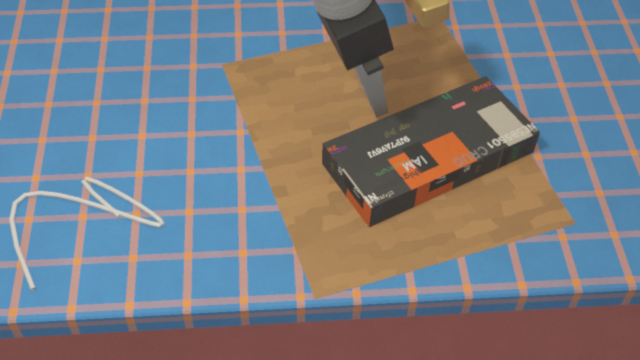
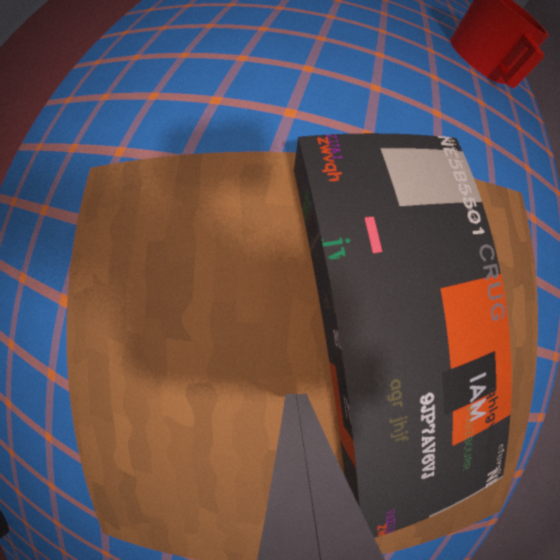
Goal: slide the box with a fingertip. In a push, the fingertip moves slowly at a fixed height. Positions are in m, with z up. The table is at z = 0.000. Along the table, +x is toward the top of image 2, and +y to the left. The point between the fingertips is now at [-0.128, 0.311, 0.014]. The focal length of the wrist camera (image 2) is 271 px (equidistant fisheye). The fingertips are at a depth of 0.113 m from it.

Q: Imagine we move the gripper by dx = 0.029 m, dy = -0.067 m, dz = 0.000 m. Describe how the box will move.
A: It slides along with almost no turn.

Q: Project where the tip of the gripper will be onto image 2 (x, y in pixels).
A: [430, 334]

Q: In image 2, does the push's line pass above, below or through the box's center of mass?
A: Through it

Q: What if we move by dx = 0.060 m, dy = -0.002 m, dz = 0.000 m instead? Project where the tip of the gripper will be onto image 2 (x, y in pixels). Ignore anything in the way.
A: [300, 270]

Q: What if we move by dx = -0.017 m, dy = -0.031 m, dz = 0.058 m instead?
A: [412, 500]

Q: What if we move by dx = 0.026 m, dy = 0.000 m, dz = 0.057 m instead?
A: [314, 378]
